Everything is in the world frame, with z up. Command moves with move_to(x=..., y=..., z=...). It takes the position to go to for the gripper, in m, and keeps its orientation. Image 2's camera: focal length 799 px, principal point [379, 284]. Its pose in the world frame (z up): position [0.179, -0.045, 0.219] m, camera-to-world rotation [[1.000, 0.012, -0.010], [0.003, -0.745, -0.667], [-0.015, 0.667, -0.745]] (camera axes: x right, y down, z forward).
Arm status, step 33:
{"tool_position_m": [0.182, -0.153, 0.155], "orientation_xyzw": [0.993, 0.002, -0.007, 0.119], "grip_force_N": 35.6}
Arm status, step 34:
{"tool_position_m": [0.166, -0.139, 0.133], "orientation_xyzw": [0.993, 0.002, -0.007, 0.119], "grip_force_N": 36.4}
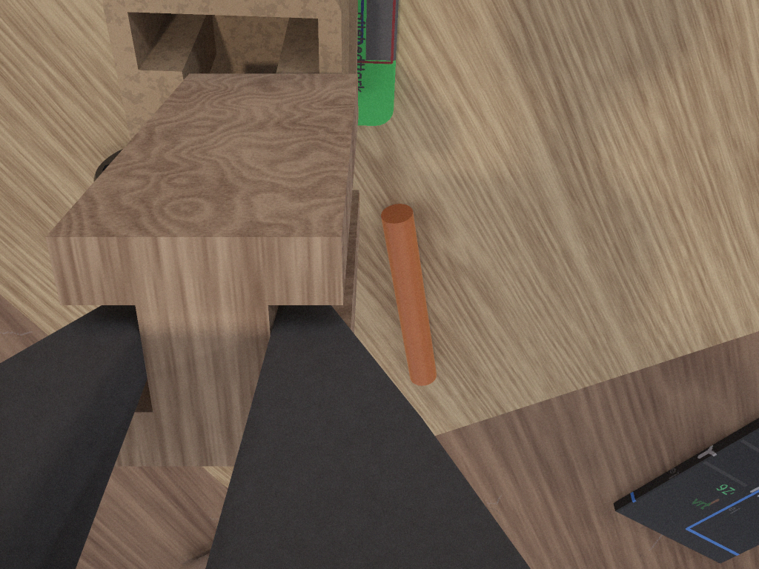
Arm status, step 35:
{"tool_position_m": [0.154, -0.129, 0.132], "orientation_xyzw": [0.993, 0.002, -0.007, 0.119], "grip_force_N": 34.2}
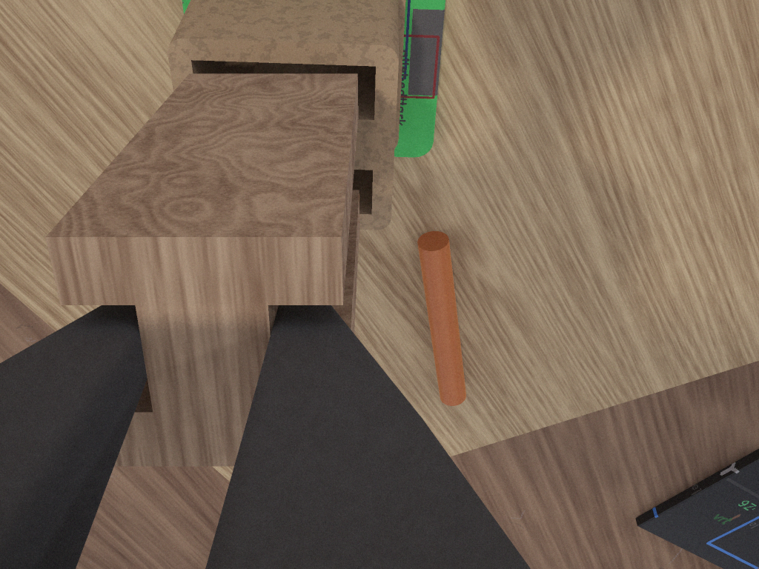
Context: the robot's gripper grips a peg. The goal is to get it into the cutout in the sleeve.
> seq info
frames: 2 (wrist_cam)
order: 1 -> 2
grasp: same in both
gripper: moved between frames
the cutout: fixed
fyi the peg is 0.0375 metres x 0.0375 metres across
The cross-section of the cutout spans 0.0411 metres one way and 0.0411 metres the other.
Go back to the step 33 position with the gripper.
move_to(x=0.182, y=-0.153, z=0.155)
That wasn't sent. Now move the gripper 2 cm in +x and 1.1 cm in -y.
move_to(x=0.174, y=-0.140, z=0.132)
